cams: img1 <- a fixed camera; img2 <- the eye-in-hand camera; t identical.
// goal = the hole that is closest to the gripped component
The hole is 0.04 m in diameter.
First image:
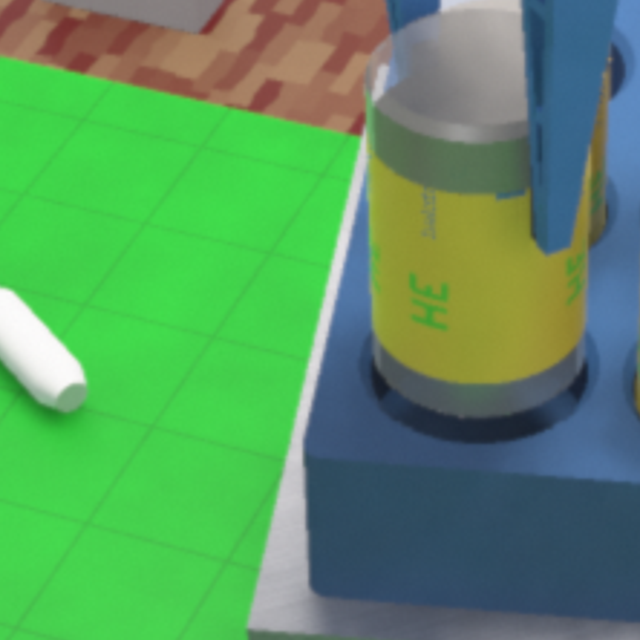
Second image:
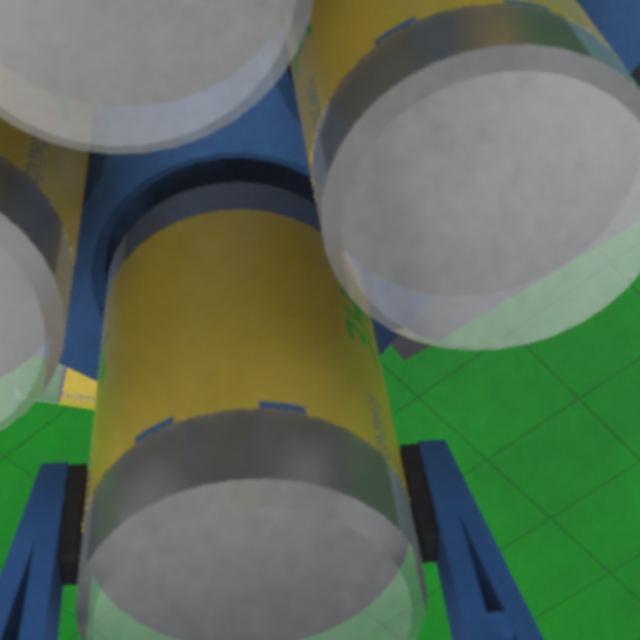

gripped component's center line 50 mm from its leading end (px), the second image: [247, 528]
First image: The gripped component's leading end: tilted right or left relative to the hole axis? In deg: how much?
0 degrees
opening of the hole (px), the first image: [479, 362]
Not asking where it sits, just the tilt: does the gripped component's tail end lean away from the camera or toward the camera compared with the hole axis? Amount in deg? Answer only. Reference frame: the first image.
0 degrees
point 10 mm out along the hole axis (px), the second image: [236, 315]
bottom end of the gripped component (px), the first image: [479, 354]
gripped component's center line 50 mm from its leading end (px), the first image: [478, 132]
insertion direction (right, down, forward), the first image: [0.00, 0.79, 0.61]
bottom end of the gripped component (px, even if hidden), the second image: [234, 284]
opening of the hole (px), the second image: [234, 276]
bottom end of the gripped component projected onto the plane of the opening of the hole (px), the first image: [479, 362]
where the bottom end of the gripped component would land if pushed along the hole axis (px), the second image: [234, 276]
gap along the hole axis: 1.9 mm
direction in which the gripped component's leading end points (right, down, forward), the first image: [0.00, 0.79, 0.61]
